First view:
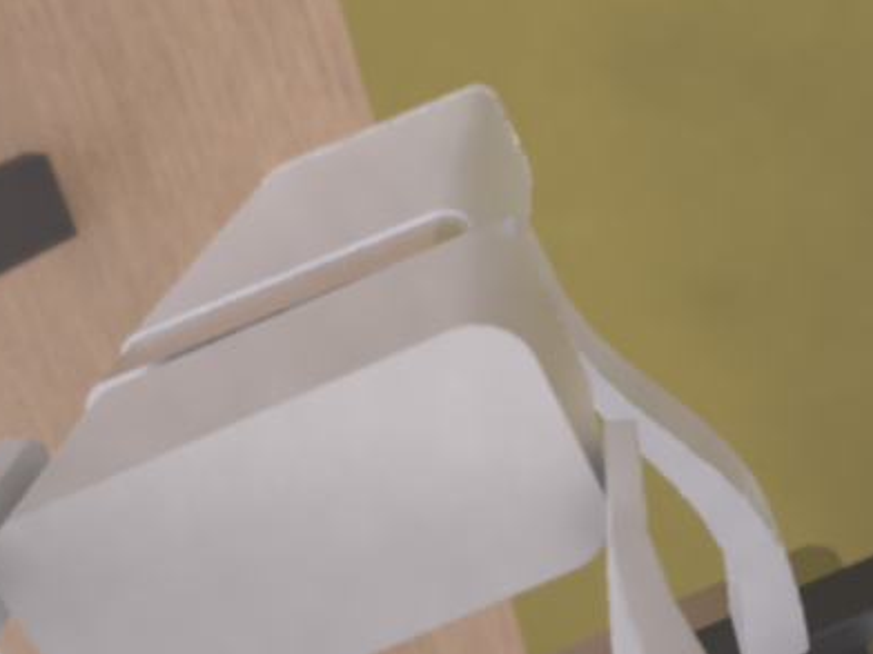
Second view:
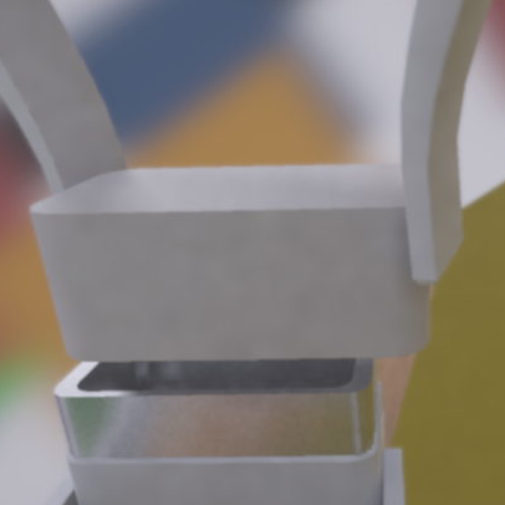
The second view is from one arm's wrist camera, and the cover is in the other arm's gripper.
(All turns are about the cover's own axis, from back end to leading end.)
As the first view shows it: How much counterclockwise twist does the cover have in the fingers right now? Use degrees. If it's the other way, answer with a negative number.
+22
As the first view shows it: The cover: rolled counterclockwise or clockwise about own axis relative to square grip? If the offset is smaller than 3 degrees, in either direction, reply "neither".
counterclockwise
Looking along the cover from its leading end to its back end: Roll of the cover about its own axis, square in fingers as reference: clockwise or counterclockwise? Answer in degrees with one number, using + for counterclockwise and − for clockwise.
-22
